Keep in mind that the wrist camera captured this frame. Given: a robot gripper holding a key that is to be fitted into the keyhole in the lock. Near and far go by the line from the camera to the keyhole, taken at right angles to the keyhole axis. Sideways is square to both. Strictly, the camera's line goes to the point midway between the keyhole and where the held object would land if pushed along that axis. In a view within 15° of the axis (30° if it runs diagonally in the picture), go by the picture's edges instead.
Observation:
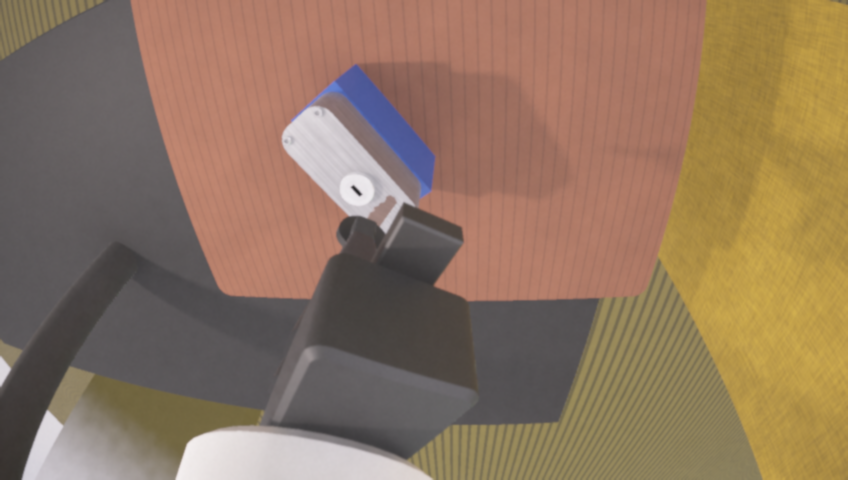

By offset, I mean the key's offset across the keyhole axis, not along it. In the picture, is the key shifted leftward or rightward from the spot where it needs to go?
It's shifted rightward.
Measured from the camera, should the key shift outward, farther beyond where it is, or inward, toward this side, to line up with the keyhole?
Outward
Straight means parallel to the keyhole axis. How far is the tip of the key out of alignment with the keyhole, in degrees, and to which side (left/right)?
11 degrees, right
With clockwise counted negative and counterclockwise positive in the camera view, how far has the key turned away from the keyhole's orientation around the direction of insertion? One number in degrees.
+25°
